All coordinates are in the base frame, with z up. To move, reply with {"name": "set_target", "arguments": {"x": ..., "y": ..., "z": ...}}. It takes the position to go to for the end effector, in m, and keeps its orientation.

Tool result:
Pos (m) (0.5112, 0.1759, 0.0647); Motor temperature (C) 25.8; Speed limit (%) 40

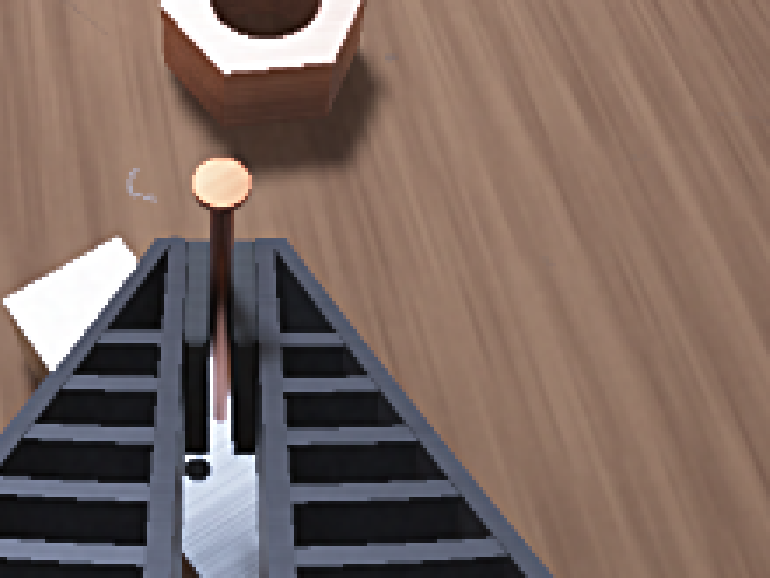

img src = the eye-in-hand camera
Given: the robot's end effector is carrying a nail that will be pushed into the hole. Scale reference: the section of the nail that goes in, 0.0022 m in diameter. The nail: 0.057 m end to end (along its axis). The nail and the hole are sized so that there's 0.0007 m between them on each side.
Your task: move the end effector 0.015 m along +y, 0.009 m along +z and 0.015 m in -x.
{"name": "set_target", "arguments": {"x": 0.4962, "y": 0.1909, "z": 0.0737}}
